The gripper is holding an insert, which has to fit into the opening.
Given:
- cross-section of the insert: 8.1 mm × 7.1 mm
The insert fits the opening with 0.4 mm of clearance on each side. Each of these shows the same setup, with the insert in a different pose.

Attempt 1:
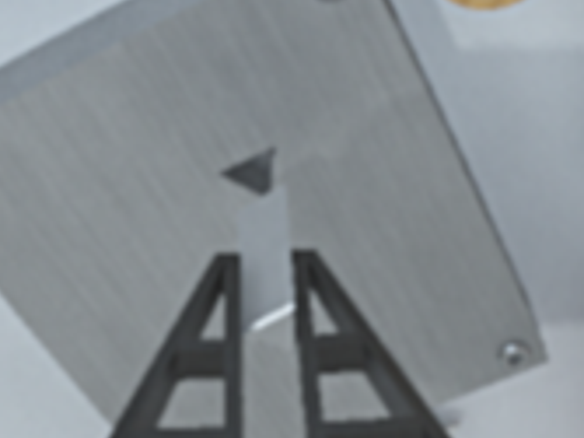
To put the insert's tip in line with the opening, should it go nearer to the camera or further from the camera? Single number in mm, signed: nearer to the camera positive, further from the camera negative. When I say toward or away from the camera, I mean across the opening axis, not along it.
-1

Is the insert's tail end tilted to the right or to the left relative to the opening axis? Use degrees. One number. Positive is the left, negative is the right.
-1

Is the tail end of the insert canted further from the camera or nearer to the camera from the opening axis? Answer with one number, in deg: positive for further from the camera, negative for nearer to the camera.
0

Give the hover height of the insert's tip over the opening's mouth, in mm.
10

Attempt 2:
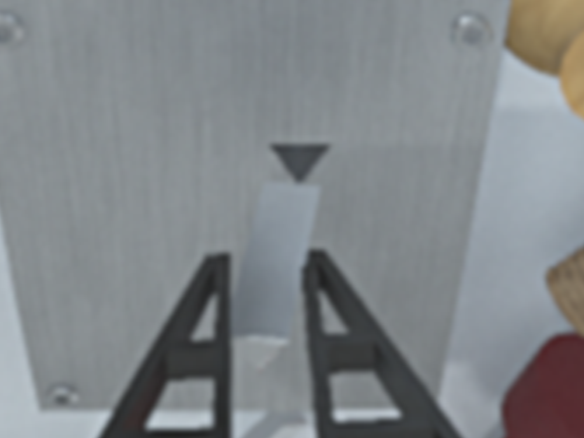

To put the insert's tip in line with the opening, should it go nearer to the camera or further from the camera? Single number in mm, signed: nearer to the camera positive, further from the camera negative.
-4

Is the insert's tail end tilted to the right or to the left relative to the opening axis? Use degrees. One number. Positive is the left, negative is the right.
12

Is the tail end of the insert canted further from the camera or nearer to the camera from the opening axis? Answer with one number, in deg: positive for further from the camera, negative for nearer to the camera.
6

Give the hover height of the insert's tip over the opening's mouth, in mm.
14

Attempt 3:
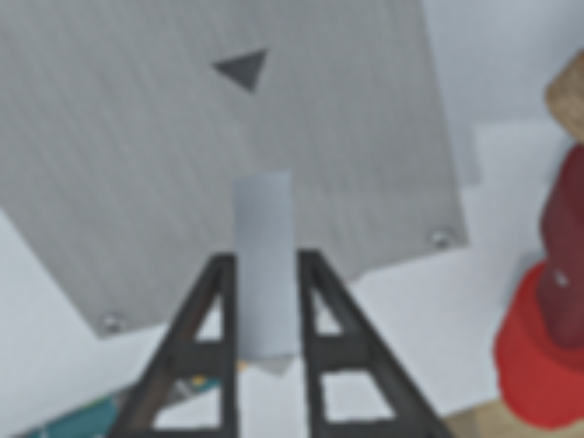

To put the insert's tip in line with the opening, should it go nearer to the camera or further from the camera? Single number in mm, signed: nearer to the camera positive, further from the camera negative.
1

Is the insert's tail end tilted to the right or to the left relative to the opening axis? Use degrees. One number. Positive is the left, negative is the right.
4

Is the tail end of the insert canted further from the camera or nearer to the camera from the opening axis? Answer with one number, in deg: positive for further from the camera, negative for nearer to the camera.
7

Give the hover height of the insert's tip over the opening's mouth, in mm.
23

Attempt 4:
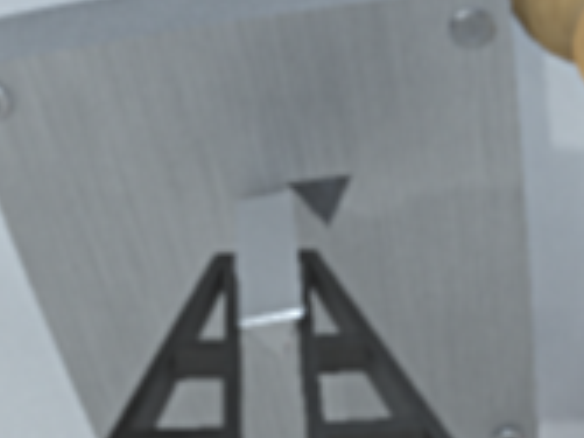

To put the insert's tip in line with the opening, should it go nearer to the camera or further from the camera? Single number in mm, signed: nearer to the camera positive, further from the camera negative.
2

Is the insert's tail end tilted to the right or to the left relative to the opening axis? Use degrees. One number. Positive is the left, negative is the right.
-6

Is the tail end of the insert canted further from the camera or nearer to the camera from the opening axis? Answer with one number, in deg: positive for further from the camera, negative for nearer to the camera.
-1

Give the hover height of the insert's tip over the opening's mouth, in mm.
1

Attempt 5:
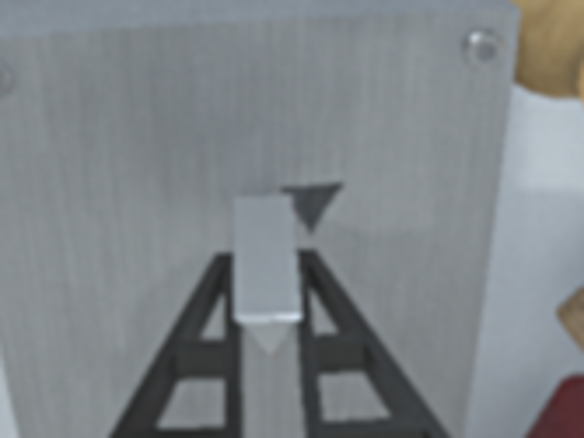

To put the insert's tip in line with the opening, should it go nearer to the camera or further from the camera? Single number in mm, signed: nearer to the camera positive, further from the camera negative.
-2

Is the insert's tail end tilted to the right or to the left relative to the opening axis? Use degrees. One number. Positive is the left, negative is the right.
7

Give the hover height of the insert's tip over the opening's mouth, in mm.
1

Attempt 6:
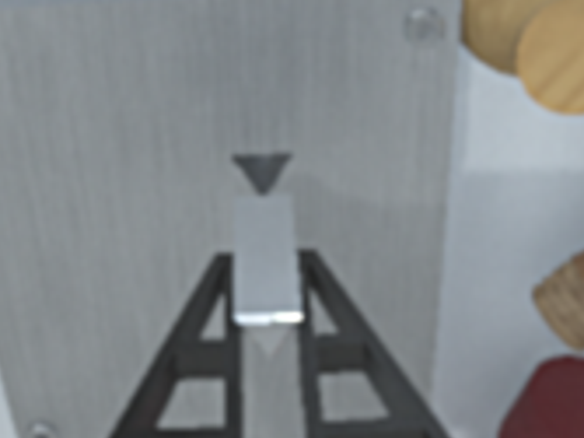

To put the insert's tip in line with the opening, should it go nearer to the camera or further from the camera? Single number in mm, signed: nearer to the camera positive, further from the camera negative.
0

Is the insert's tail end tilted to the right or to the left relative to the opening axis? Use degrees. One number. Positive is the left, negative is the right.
0

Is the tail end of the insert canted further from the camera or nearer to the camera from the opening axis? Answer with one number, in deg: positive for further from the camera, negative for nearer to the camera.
0

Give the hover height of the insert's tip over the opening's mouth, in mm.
11

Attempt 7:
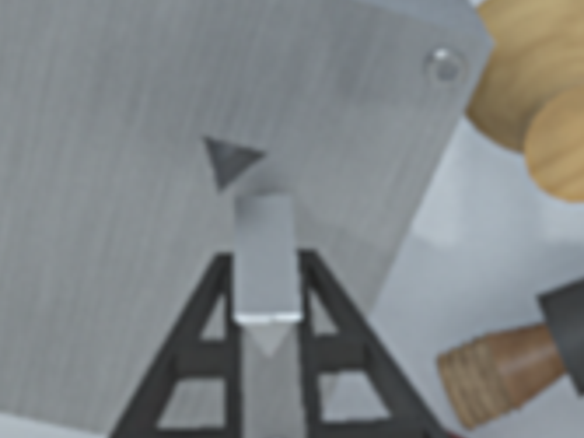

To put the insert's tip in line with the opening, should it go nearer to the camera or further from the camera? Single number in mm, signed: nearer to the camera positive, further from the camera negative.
6

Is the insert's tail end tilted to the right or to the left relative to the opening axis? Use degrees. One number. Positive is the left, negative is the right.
0

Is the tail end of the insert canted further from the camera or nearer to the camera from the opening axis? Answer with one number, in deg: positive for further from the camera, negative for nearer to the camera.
0

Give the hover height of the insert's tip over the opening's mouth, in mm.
3
